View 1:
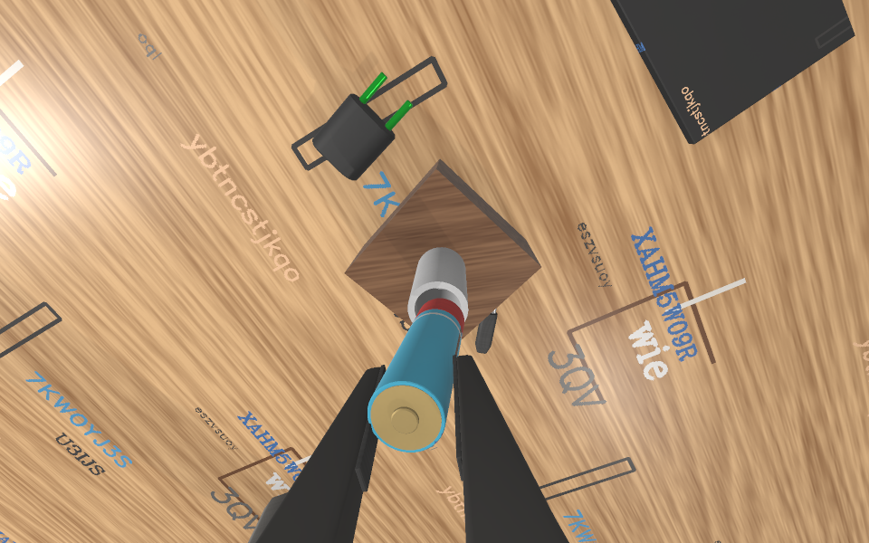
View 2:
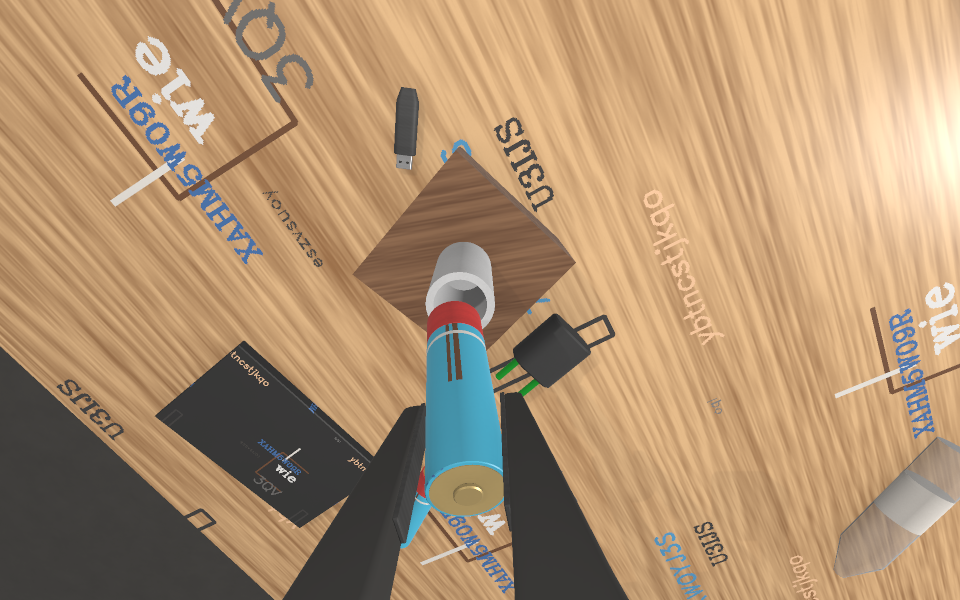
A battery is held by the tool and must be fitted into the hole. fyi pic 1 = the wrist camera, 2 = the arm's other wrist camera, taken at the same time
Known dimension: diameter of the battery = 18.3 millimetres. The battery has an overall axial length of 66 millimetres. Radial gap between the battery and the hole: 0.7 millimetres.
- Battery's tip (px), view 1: x=440, y=320
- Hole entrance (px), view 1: x=437, y=309
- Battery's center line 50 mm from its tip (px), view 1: x=417, y=385
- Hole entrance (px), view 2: x=460, y=305
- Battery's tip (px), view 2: x=454, y=323
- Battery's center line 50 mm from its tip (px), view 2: x=463, y=436
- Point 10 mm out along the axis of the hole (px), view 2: x=459, y=316
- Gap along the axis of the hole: 12.5 mm
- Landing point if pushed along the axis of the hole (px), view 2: x=455, y=309
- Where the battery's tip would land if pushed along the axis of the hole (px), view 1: x=441, y=305

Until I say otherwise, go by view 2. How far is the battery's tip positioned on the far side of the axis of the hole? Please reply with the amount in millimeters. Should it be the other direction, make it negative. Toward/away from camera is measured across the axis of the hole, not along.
1.9

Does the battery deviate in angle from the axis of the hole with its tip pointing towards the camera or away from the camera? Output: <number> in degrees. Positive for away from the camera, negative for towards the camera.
-8

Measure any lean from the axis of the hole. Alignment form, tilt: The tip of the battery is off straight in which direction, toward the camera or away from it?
The tip is off straight by 8° toward the camera.

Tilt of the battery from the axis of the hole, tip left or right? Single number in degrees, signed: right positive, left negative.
-6

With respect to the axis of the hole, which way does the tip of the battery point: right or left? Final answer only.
Left

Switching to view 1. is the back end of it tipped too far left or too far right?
left

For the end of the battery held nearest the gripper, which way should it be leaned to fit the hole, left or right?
right
